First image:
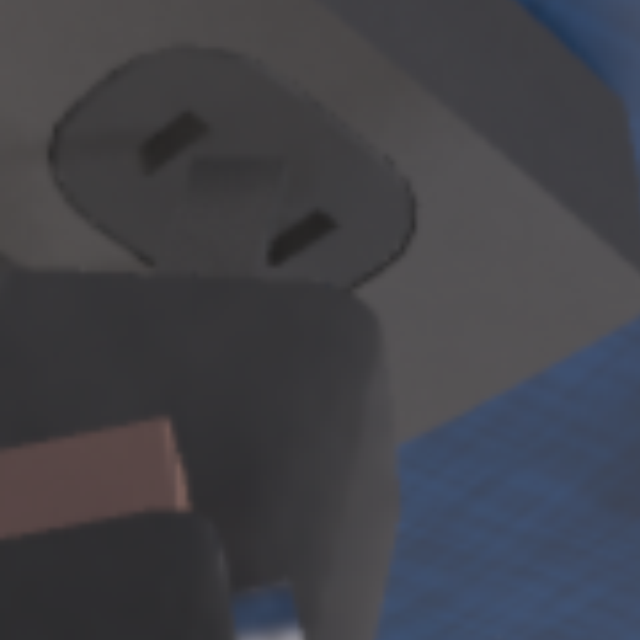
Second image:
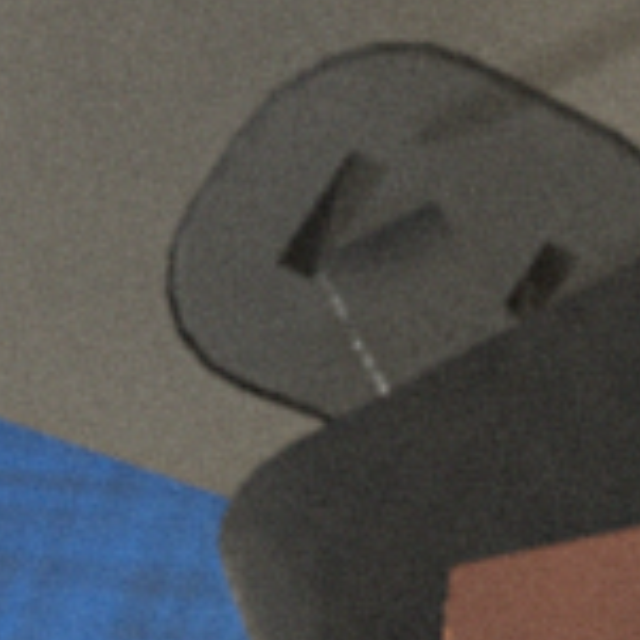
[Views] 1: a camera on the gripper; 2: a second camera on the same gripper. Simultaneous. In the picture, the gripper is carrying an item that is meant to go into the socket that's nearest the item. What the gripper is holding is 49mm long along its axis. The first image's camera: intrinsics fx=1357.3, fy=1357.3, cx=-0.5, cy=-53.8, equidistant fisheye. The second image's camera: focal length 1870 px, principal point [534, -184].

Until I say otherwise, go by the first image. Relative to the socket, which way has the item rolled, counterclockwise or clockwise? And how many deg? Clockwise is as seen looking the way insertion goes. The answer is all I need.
Clockwise, 38 degrees
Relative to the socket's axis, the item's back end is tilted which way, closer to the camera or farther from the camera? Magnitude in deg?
Closer, 1 degree
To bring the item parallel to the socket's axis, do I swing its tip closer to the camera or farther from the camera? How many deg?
Closer, 1 degree
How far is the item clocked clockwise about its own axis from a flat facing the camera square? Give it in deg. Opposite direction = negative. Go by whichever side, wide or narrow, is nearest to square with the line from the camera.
-20
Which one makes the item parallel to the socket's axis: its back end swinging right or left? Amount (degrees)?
Right, 6 degrees
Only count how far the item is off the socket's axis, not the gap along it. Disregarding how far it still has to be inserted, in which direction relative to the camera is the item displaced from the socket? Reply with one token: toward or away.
toward
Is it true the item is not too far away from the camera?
Yes
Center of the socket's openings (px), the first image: [232, 193]
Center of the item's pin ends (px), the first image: [255, 233]
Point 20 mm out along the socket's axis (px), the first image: [191, 416]
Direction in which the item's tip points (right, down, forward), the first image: [0.34, -0.53, 0.78]
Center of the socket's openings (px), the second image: [432, 260]
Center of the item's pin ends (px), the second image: [414, 332]
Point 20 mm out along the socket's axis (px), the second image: [552, 522]
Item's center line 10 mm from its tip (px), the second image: [490, 460]
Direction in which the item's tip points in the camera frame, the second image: [-0.40, -0.35, 0.85]
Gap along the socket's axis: 4.4 mm
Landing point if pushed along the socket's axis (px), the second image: [393, 282]
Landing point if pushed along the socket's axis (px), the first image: [262, 189]
